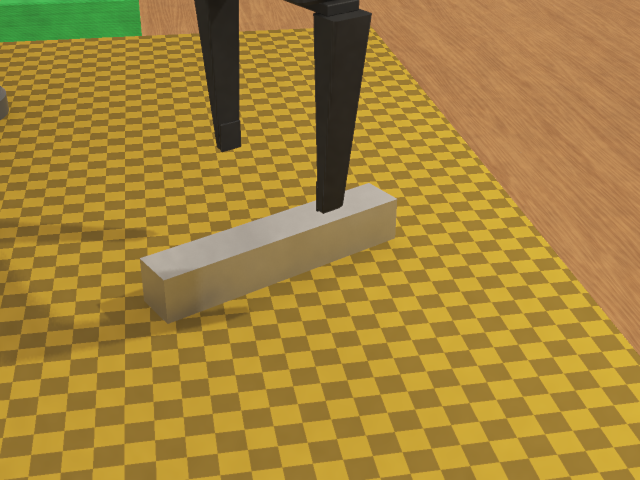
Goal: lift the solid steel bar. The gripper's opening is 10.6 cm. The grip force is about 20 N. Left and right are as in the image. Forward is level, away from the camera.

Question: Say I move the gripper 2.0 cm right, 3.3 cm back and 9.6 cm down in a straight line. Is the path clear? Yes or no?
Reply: No
